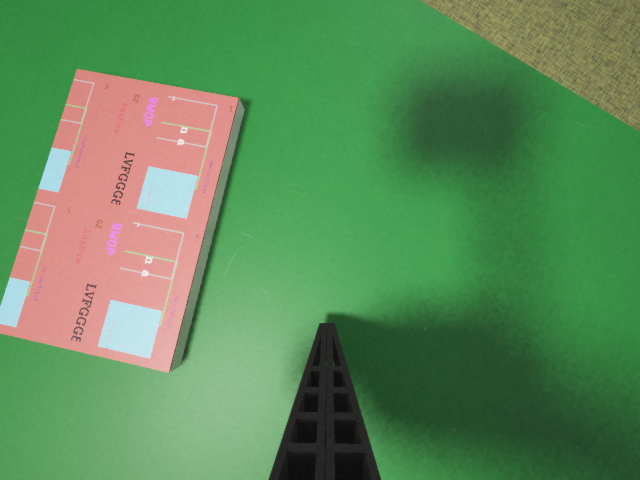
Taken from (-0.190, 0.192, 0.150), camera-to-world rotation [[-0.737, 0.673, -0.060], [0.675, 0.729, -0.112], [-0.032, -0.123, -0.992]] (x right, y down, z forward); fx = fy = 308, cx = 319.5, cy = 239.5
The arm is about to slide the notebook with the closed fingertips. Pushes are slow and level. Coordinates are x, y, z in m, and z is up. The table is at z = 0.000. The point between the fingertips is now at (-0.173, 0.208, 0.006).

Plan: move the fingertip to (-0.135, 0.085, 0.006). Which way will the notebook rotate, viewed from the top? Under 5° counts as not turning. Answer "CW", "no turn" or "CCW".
no turn
